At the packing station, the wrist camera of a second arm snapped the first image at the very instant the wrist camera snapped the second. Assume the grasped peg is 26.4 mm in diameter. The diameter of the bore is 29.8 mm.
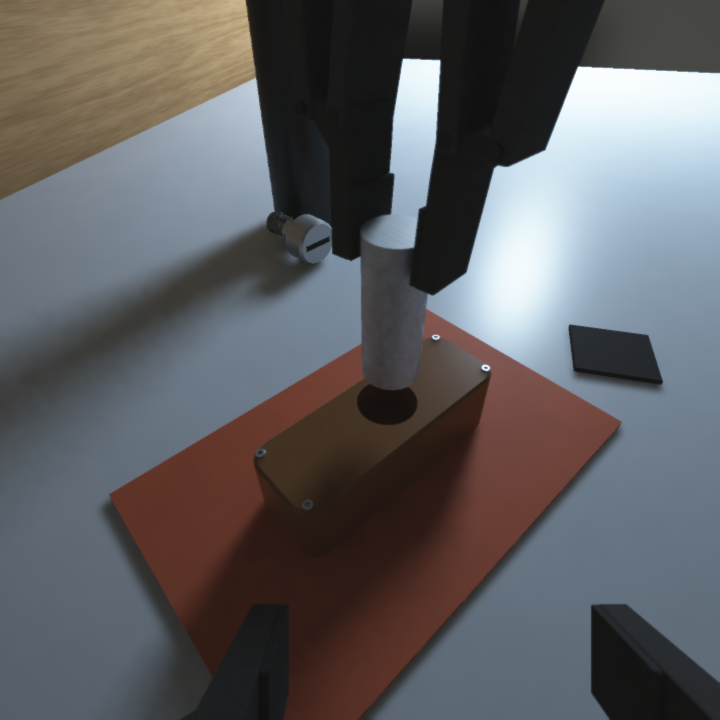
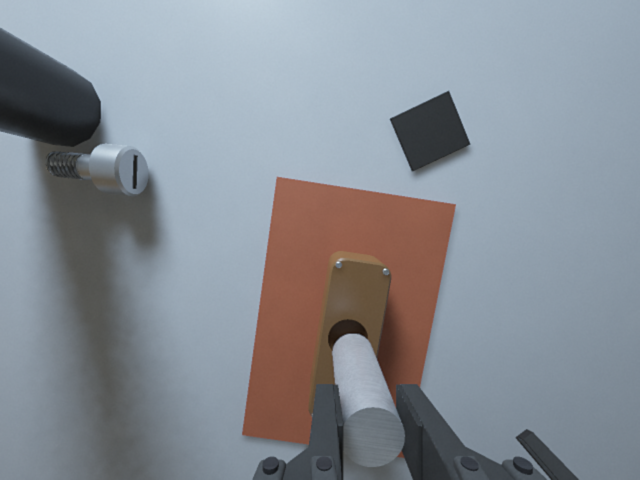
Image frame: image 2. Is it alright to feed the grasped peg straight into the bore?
Yes. It's lined up and straight, so guide it straight in.
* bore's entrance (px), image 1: (387, 401)
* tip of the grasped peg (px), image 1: (390, 369)
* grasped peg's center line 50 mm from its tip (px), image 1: (395, 275)
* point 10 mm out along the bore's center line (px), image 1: (387, 387)
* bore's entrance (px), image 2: (347, 338)
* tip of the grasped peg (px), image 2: (352, 353)
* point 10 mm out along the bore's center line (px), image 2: (349, 345)
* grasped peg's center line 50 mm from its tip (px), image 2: (365, 405)
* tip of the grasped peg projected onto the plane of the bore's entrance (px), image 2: (349, 338)
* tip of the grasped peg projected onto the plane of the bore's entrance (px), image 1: (389, 401)
